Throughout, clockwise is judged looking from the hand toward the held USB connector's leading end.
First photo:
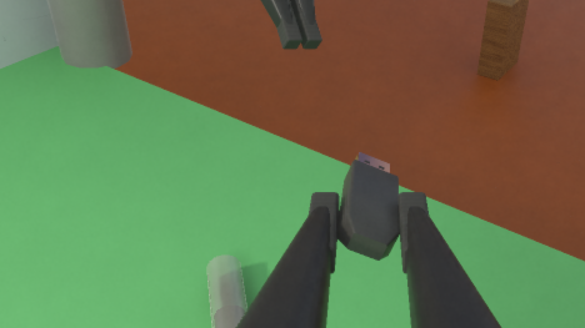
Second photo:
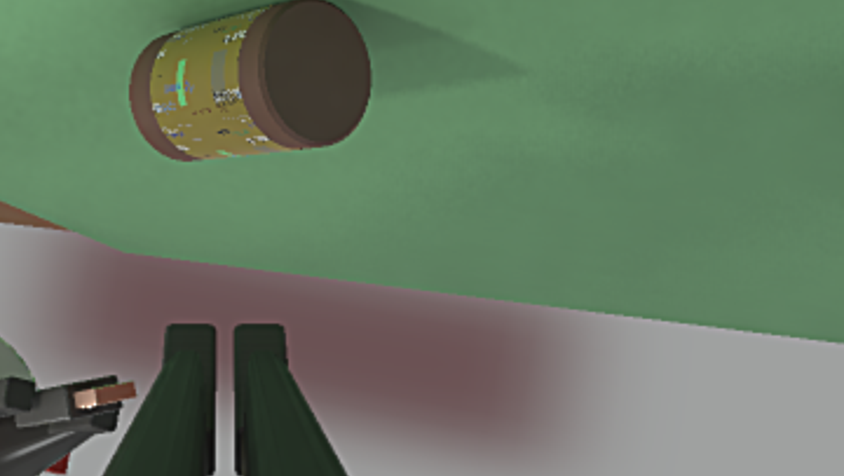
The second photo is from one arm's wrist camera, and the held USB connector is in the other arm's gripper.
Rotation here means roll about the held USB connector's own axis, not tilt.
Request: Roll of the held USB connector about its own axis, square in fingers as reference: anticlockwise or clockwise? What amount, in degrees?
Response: Clockwise, 23°
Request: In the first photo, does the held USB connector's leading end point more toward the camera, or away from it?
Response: Away
